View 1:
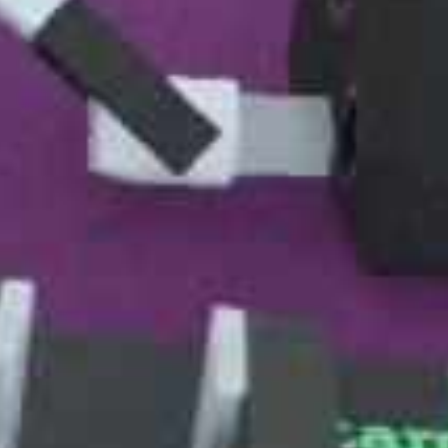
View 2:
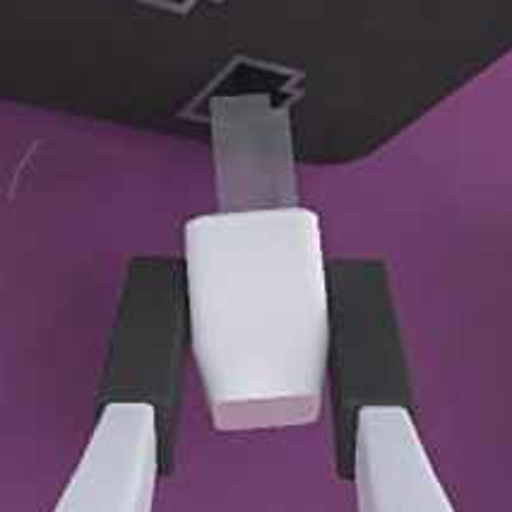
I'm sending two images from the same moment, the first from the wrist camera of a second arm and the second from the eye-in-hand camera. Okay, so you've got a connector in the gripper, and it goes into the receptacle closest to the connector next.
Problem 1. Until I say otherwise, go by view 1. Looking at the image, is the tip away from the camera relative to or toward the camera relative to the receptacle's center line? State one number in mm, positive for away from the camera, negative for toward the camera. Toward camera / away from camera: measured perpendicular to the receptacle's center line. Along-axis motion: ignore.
0
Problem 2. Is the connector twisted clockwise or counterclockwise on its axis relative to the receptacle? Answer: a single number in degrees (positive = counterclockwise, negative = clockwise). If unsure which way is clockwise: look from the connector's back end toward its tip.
+32
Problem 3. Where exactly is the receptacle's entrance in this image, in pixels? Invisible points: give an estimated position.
(347, 137)
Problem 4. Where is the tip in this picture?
(325, 137)
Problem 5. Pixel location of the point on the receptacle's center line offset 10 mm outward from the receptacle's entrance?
(282, 135)
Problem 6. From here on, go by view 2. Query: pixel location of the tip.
(240, 120)
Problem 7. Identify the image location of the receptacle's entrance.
(240, 95)
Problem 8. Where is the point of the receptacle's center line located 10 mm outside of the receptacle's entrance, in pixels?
(246, 171)
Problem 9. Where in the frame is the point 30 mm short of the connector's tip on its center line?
(262, 367)
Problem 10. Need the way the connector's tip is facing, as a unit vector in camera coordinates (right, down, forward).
[-0.08, -0.93, 0.36]
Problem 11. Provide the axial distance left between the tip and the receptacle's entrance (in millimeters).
3 mm
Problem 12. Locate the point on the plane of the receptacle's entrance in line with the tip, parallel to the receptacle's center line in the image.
(237, 95)
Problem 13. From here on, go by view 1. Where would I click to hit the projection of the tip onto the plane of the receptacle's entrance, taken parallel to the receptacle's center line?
(347, 138)
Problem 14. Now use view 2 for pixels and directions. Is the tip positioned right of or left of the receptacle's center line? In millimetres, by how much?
0 mm
